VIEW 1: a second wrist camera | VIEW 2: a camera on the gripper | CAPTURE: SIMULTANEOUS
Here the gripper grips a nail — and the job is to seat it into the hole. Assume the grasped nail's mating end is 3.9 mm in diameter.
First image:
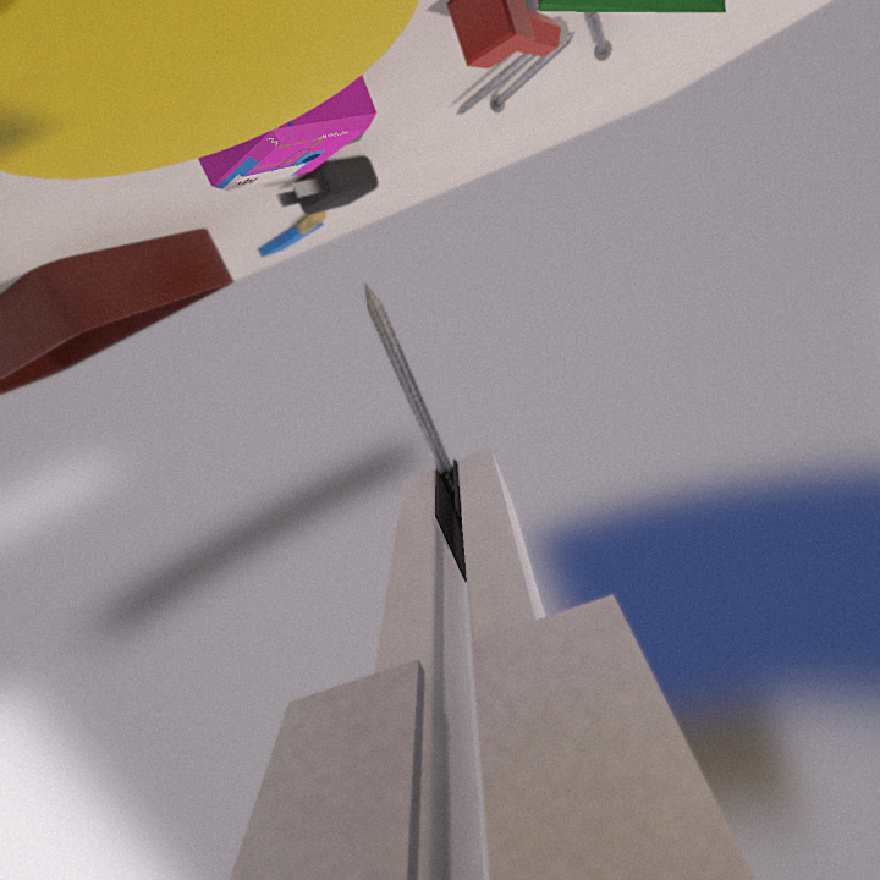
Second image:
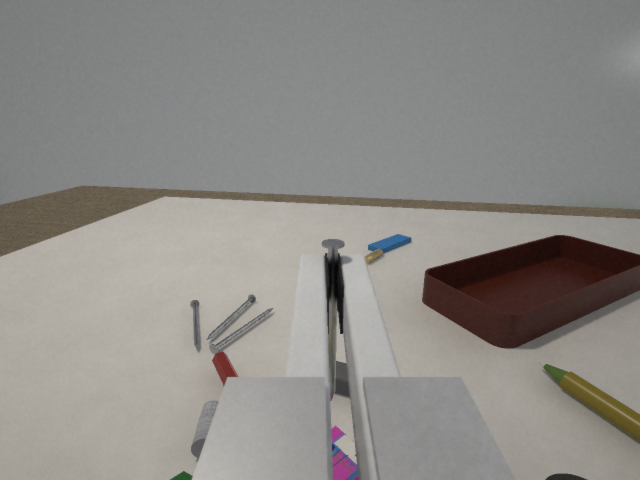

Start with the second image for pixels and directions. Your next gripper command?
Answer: It's lined up and straight, so slide it straight in.
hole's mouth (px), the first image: (310, 158)
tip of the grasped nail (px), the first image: (364, 282)
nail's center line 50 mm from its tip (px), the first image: (446, 471)
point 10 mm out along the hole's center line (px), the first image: (331, 205)
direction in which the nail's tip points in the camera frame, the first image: [-0.37, -0.88, -0.30]
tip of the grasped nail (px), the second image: (330, 400)
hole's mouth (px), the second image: (330, 447)
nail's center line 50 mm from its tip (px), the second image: (332, 300)
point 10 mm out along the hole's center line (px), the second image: (330, 430)
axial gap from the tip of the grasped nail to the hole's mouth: 27.4 mm
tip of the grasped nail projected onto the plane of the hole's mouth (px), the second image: (330, 447)
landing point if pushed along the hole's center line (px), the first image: (310, 158)
